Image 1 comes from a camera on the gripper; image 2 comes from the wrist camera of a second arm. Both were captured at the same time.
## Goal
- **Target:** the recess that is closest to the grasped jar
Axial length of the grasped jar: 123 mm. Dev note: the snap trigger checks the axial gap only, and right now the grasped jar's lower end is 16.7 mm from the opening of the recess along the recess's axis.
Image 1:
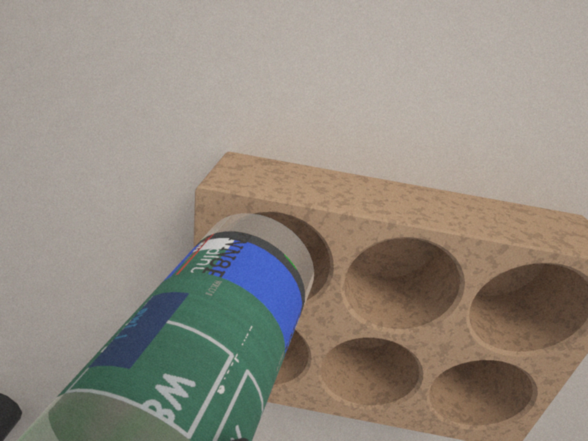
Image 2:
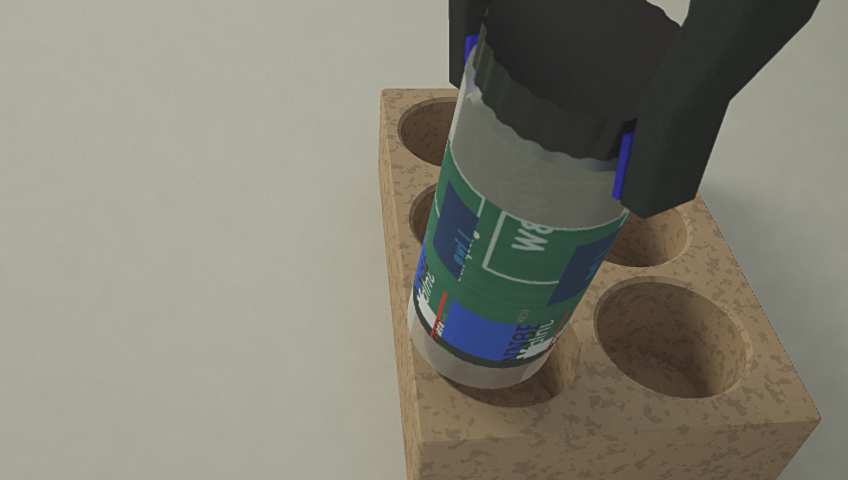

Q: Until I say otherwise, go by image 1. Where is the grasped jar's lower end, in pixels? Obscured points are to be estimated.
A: (259, 261)
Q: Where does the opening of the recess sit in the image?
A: (273, 265)
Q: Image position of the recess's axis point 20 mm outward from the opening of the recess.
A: (267, 290)
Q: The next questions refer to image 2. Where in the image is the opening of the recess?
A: (505, 339)
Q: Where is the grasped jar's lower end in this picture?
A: (479, 323)
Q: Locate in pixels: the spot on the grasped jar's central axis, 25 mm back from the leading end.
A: (495, 284)
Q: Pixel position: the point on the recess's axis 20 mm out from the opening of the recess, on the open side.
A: (513, 303)
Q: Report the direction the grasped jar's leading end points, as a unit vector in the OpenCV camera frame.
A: [-0.14, 0.59, 0.80]
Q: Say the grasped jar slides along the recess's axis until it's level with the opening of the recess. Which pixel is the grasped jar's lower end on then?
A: (474, 353)
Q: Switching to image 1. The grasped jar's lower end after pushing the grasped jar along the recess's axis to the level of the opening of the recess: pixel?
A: (265, 242)
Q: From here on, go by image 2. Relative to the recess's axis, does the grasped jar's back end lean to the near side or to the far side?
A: near side
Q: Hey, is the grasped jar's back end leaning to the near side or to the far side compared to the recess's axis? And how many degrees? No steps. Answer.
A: 8° to the near side
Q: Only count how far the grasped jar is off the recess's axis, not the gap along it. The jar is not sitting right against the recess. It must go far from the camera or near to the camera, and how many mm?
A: Far from the camera, by 9.1 mm.
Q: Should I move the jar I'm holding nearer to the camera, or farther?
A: I should move it farther.
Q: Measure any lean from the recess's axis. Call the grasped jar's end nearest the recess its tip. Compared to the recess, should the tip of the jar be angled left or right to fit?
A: Right.
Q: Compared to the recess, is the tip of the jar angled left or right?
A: Left.
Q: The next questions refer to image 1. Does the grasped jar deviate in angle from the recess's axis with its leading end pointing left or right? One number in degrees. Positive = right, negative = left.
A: +9
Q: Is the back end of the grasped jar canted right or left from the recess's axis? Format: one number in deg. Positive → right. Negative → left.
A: -9
